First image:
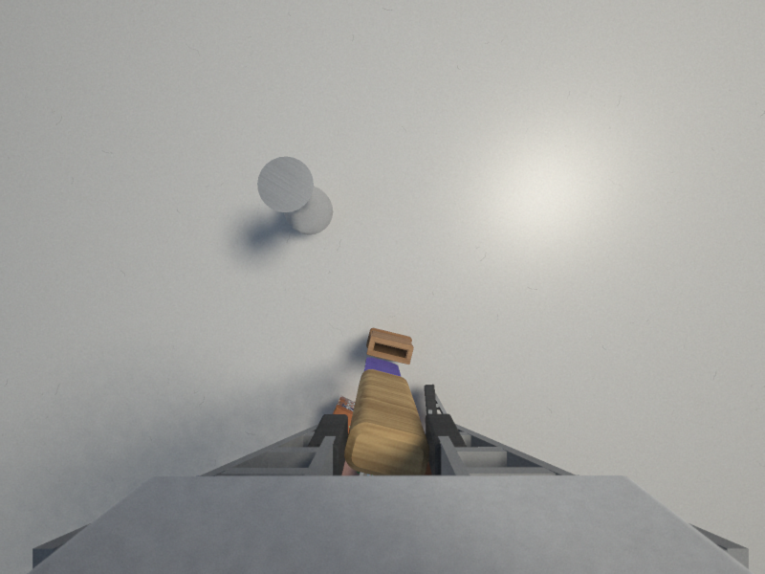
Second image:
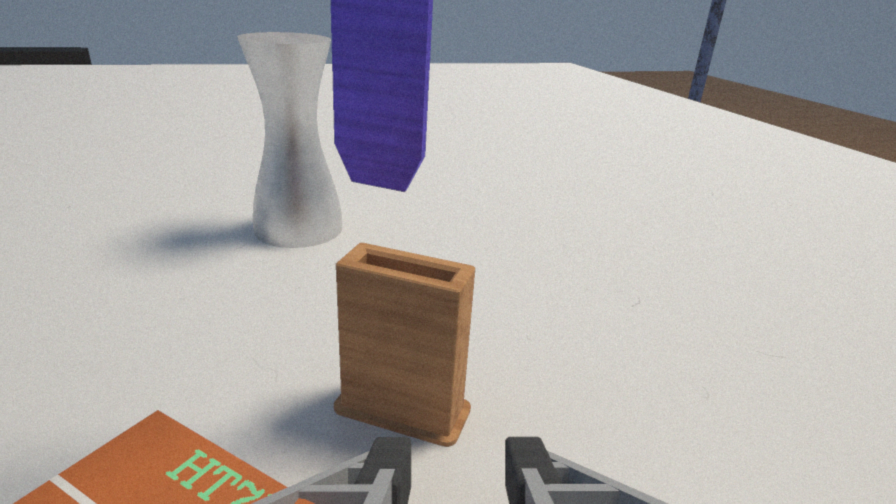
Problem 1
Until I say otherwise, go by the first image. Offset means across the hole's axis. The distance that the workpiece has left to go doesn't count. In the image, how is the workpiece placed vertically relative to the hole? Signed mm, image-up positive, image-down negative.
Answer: -3.4 mm

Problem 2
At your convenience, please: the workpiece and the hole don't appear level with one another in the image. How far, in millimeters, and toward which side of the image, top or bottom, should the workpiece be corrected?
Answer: Toward the top, 3.4 mm

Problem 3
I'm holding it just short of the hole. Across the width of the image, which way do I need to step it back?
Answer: To the right.

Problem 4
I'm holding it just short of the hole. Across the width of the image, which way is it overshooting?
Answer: To the left.

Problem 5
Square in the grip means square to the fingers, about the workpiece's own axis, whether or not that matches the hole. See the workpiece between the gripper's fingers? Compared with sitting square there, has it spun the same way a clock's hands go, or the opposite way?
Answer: It has spun the same way as a clock's hands, by 15°.
